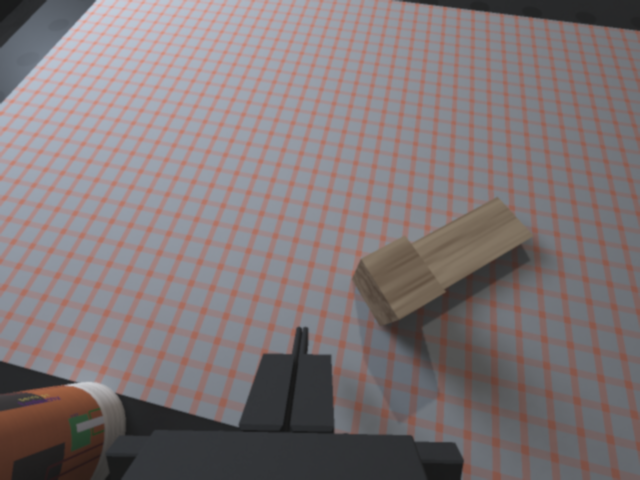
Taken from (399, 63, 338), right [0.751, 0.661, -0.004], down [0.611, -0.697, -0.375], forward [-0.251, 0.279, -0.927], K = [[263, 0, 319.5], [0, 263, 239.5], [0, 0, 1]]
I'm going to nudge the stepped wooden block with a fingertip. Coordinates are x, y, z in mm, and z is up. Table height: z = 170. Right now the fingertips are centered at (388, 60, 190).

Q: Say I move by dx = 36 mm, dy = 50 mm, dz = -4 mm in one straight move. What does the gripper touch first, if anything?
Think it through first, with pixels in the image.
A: Path of the gripper's tip: (302, 335) to (409, 309)
Height above the table: 20 mm to 16 mm
After 38 mm, a finger hits the stepped wooden block at (393, 321).
Answer: The stepped wooden block
